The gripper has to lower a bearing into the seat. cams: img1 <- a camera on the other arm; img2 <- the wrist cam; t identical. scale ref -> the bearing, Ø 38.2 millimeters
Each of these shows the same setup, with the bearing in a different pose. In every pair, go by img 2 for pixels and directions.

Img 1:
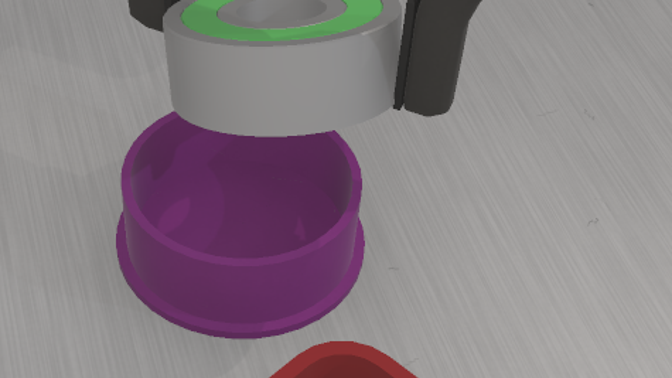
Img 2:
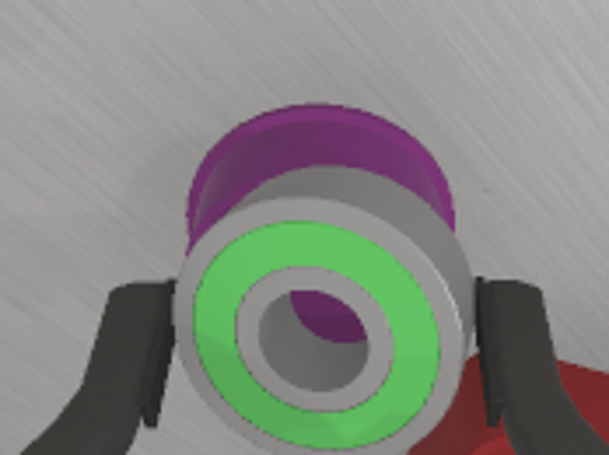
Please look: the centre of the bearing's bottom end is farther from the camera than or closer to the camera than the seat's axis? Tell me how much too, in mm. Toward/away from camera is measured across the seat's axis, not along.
Closer, 8.6 mm
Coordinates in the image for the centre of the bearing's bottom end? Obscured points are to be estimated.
(339, 297)

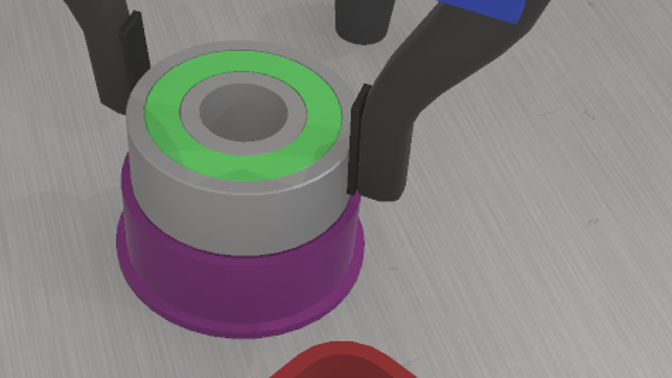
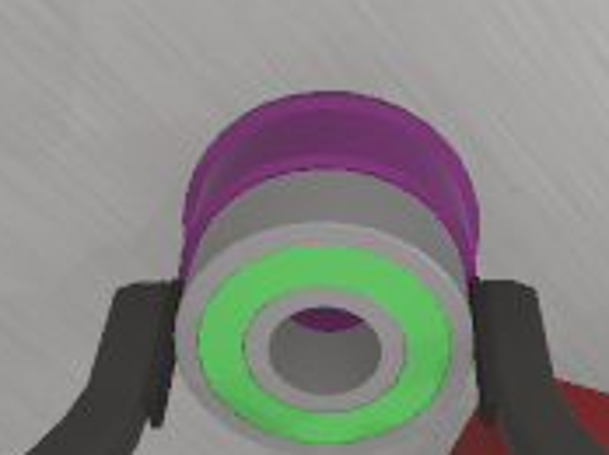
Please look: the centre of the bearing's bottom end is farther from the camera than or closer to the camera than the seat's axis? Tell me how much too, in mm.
0.0 mm
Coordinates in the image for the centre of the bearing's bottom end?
(328, 291)

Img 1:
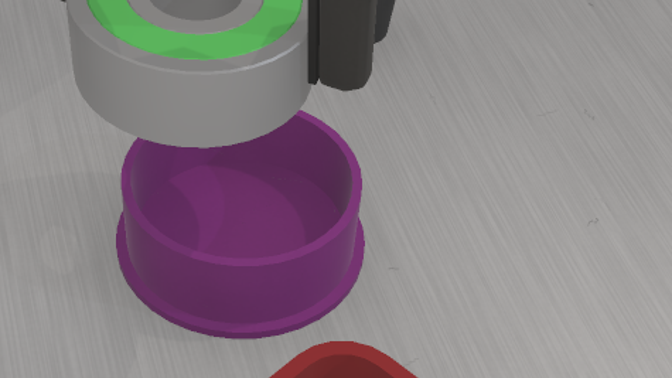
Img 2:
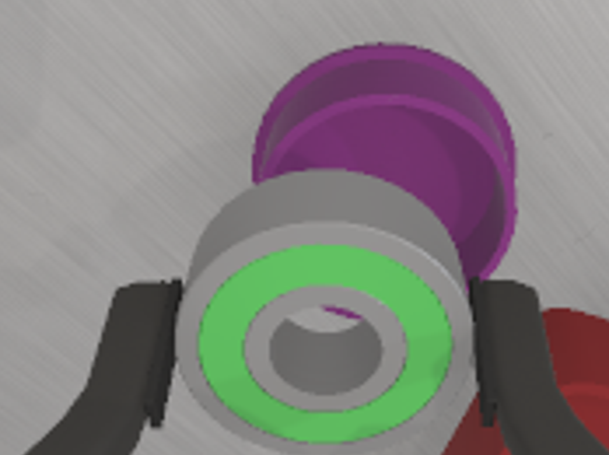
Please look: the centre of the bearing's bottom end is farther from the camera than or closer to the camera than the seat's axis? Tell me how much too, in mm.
Farther, 0.3 mm
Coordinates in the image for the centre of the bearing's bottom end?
(326, 291)

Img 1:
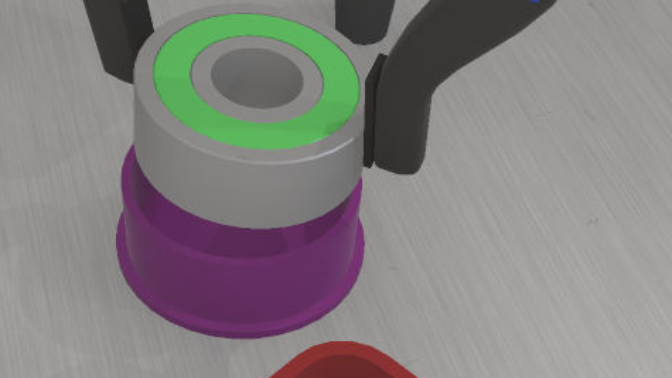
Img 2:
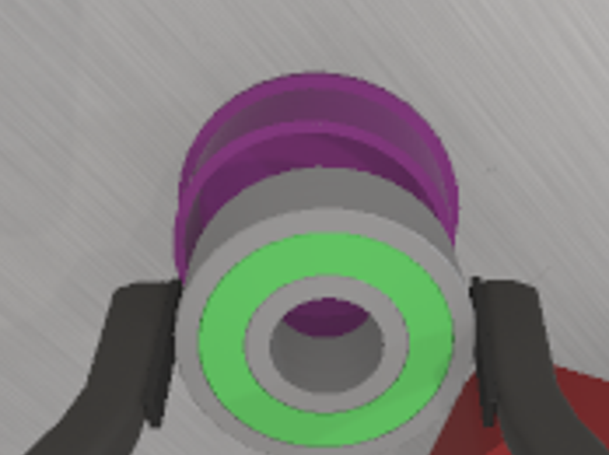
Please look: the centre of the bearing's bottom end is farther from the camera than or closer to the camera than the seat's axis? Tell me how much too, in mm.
Farther, 1.2 mm
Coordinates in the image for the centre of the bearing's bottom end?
(325, 294)

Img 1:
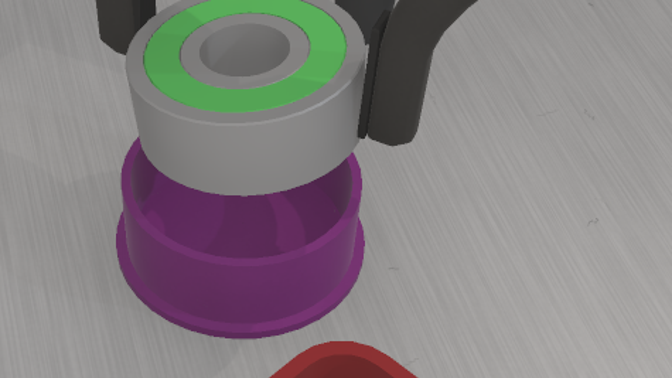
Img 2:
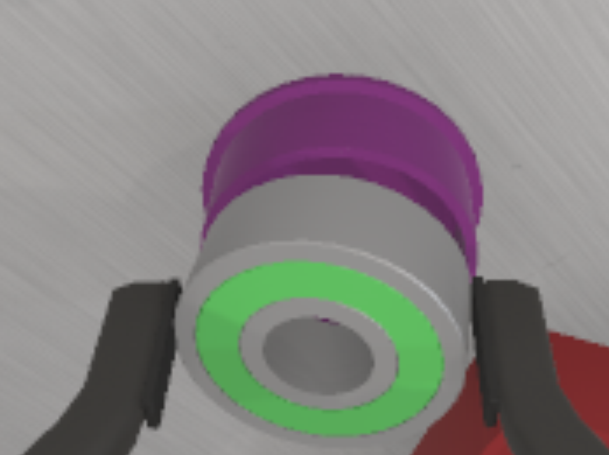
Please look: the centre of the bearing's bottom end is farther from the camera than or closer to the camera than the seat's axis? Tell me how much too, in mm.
Closer, 3.8 mm
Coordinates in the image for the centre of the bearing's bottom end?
(334, 287)

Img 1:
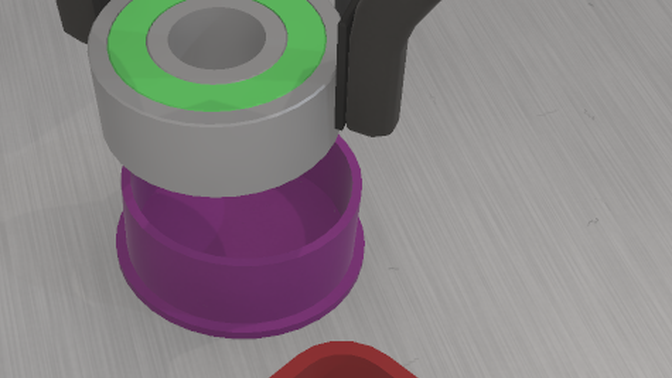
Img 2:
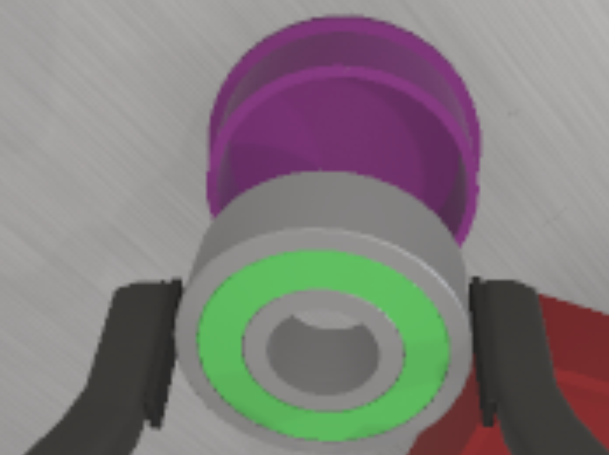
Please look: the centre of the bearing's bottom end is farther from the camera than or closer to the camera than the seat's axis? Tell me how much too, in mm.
Farther, 5.3 mm
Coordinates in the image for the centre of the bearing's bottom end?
(330, 290)
